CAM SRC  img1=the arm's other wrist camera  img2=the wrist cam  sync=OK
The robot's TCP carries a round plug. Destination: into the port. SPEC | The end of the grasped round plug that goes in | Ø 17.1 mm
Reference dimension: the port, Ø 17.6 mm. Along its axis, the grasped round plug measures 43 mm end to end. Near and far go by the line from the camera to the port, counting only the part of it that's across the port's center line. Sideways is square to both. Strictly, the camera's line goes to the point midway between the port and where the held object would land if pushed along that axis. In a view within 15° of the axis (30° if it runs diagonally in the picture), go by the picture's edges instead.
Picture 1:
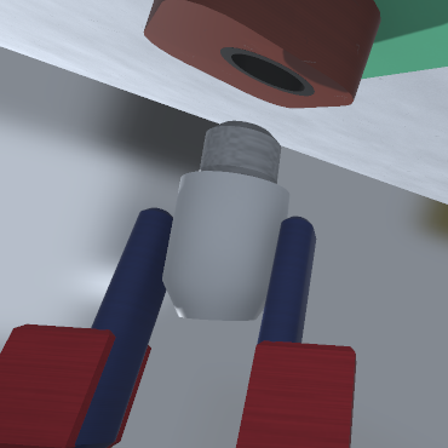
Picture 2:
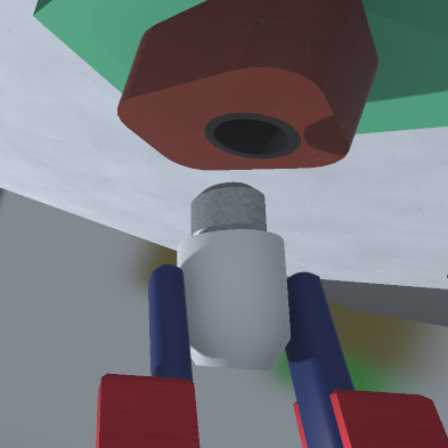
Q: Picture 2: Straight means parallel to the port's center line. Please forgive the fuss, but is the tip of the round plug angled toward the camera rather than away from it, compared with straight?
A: No
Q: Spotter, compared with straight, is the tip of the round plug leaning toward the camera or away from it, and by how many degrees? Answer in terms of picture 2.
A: Away from the camera, 9°
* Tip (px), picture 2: [226, 193]
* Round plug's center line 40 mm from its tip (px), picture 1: [220, 305]
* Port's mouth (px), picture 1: [269, 73]
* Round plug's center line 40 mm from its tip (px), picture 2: [231, 355]
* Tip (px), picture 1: [246, 132]
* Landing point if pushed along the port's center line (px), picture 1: [266, 73]
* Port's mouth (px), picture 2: [249, 138]
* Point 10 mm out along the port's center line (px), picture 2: [236, 175]
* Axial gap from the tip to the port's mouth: 14.9 mm
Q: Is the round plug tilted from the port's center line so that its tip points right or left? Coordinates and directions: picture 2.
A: Left
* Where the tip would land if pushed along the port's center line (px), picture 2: [245, 137]
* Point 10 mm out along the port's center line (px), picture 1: [255, 114]
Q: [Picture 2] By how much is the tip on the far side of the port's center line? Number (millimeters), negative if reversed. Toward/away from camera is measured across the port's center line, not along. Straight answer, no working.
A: 0.1
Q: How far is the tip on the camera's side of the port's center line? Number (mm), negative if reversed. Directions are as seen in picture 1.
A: -0.7
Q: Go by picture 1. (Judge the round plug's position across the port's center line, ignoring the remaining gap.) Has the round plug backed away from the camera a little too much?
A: Yes
